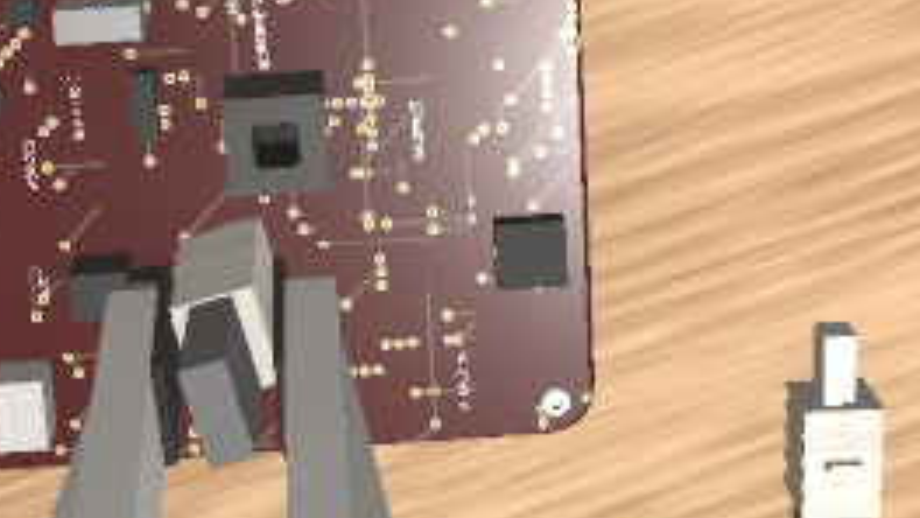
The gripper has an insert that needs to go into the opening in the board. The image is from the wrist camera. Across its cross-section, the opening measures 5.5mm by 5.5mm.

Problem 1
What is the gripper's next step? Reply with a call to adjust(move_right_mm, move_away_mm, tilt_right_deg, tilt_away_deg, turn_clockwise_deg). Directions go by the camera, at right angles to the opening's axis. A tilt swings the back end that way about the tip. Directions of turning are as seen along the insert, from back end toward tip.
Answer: adjust(3.2, -4.7, 0, 0, 12)
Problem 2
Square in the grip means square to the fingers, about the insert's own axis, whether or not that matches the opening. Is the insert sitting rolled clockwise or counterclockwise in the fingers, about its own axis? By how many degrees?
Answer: Counterclockwise, 12°
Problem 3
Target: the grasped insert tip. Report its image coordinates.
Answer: [238, 241]
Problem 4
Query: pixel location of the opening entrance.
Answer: [276, 146]
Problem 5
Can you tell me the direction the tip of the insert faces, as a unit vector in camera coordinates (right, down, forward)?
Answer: [-0.01, -0.20, 0.98]
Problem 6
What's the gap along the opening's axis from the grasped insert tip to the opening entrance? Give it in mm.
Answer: 19.9 mm
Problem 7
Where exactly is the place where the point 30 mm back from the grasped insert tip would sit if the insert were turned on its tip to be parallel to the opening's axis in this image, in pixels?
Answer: [223, 364]
